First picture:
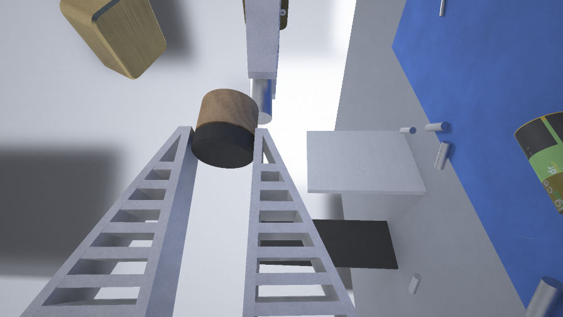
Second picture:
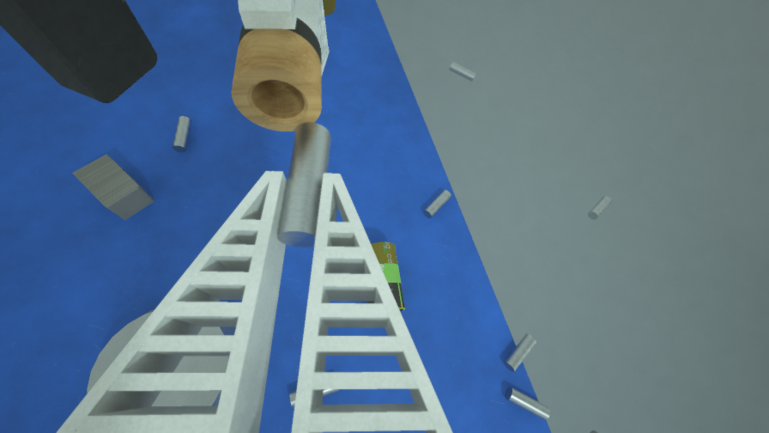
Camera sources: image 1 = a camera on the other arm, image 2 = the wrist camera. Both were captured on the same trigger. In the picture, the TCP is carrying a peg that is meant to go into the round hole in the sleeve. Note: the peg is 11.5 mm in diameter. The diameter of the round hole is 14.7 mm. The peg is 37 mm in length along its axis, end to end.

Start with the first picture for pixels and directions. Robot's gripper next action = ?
Tilt the peg's rear end 3° right and 5° farther from the camera, pivoting on its tip. Move the peg 13.7 mm left and 6.0 mm closer to the camera. Then guide it straight in.
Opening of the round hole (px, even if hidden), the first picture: [231, 108]
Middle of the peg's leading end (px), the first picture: [260, 118]
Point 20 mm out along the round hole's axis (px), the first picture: [236, 76]
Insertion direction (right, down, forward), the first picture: [-0.01, 0.89, -0.45]
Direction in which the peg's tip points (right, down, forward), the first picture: [0.02, 0.93, -0.36]
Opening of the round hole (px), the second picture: [278, 103]
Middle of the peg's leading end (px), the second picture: [313, 135]
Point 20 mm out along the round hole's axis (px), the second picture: [274, 159]
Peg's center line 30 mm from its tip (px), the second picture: [302, 216]
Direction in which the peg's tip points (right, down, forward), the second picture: [0.00, -0.89, 0.45]
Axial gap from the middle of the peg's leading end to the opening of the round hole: 1.6 mm
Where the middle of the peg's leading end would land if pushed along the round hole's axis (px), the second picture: [313, 131]
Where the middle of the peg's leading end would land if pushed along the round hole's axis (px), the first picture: [259, 121]
